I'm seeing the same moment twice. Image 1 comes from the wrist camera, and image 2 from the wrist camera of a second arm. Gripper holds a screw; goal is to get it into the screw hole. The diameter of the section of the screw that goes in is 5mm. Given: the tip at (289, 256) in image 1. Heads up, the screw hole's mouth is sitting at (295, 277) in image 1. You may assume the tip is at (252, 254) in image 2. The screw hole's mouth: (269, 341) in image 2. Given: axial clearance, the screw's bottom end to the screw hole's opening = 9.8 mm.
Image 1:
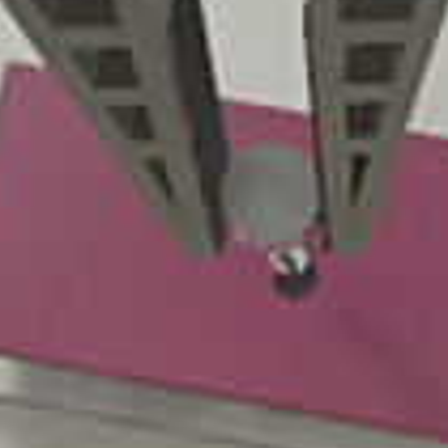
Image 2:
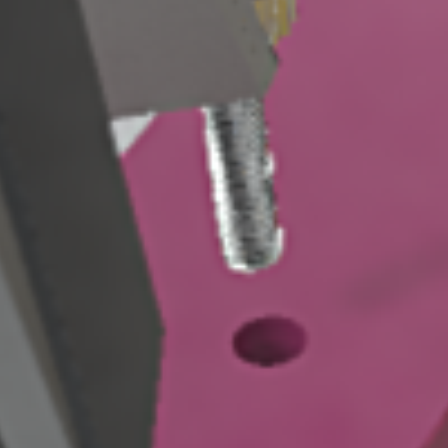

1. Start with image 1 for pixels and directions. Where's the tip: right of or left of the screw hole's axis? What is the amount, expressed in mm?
0.0 mm
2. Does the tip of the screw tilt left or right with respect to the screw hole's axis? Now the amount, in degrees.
0°
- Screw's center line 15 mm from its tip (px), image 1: (281, 226)
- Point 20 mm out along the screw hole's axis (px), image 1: (284, 241)
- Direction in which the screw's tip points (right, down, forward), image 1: [0.01, 0.26, 0.97]
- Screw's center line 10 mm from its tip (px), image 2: (240, 161)
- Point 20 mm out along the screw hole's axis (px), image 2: (247, 160)
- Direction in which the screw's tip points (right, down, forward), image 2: [0.00, 0.71, 0.71]
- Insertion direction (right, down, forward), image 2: [0.00, 0.71, 0.71]
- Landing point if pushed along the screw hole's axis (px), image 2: (263, 340)
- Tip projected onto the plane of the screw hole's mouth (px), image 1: (295, 273)
